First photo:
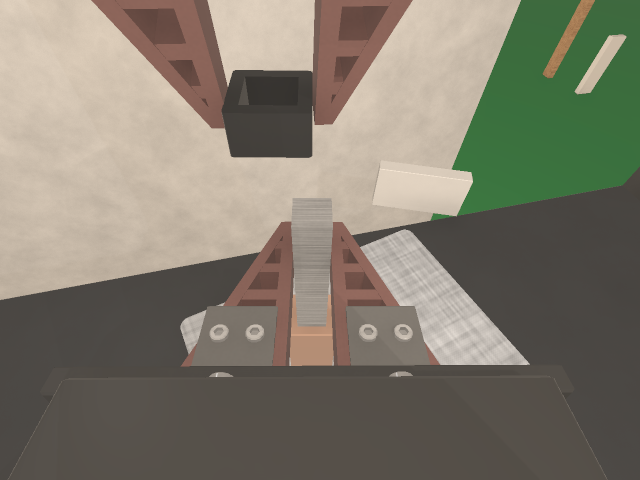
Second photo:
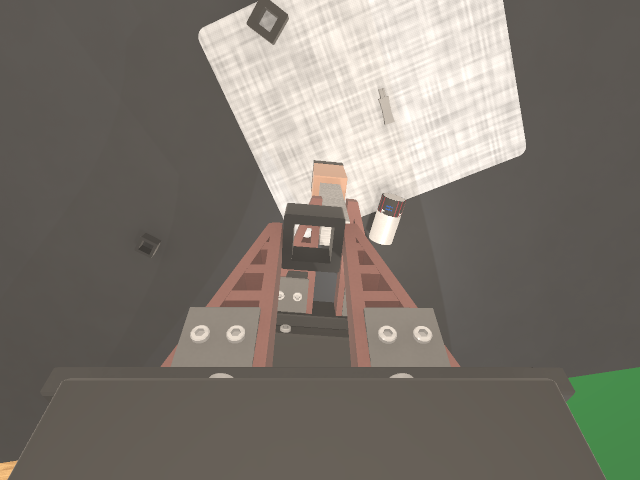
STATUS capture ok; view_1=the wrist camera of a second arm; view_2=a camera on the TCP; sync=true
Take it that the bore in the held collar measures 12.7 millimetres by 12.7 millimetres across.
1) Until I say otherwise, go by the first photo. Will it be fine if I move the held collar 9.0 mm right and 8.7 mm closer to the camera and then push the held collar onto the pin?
Yes. It's already straight, so go ahead.
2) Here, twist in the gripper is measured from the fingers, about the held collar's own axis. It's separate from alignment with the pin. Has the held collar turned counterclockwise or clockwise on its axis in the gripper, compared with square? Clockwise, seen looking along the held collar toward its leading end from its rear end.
clockwise
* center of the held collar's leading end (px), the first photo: [274, 134]
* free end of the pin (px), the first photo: [312, 212]
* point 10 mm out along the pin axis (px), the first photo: [312, 184]
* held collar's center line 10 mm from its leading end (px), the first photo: [270, 96]
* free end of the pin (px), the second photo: [334, 233]
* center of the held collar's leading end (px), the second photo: [312, 230]
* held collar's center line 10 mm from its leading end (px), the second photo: [312, 242]
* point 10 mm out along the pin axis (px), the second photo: [335, 243]
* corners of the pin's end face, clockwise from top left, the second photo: [322, 219], [349, 221], [346, 247], [319, 244]
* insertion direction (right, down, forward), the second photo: [-0.02, -0.40, 0.92]
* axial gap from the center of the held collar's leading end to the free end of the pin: 19.3 mm
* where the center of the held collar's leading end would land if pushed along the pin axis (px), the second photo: [312, 212]
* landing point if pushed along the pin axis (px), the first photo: [279, 191]
